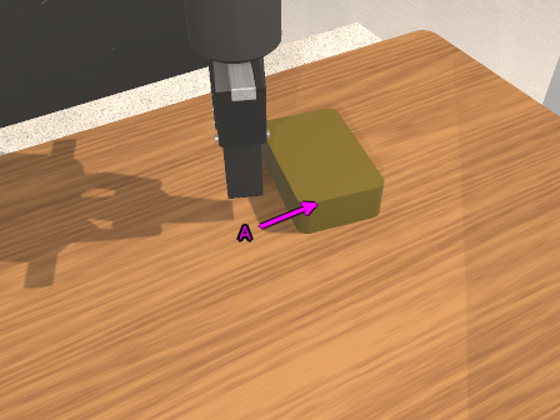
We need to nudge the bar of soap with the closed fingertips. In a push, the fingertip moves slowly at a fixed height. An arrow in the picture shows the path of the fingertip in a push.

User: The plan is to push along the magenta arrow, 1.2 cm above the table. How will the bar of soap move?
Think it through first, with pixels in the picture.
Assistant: The push goes from [261, 226] to [314, 204].
In the picture, it goes mostly right.
The center of mass is at [318, 167].
The push's line passes below the center of mass.
Pushing right, below the center of mass, turns it counterclockwise.
Answer: It slides, and turns counterclockwise by about 20° (seen from above).
